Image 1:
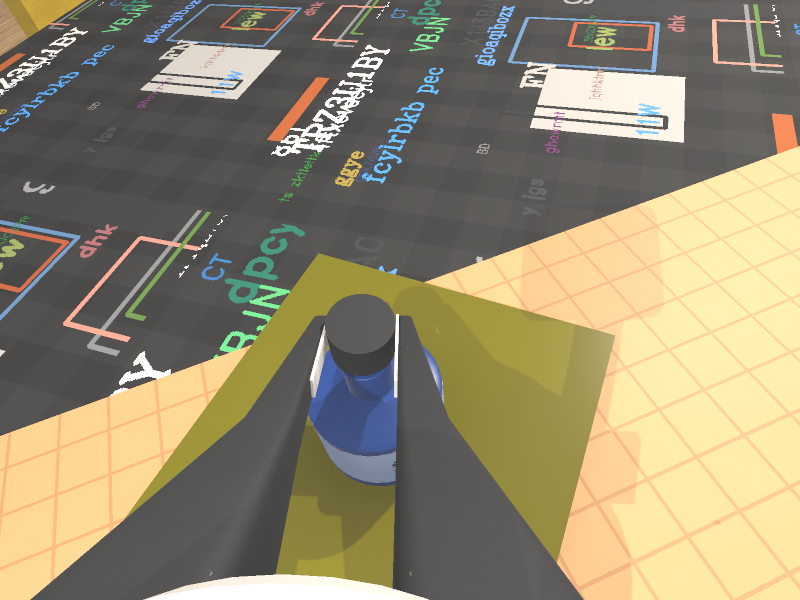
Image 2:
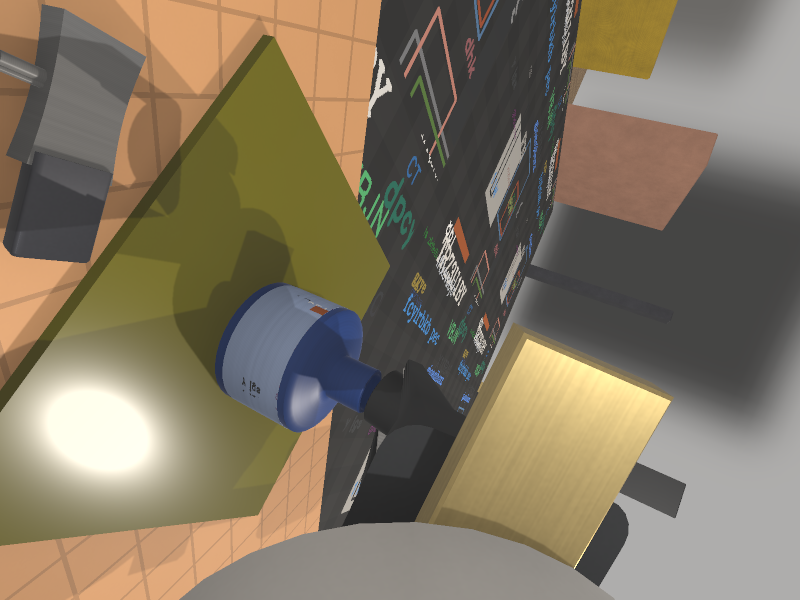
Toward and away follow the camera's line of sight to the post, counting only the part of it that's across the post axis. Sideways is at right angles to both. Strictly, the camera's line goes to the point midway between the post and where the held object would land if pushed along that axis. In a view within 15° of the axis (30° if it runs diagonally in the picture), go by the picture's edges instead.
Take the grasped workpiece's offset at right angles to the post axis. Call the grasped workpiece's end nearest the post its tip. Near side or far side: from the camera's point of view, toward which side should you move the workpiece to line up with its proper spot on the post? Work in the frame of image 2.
Near side

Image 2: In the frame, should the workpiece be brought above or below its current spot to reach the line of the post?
Below

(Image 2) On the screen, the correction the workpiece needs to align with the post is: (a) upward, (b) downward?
(b) downward

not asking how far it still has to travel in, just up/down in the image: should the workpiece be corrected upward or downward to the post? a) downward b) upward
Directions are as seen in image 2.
a

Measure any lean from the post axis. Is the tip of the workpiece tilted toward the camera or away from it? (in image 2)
away

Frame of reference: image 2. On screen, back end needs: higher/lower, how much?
Higher, 7°
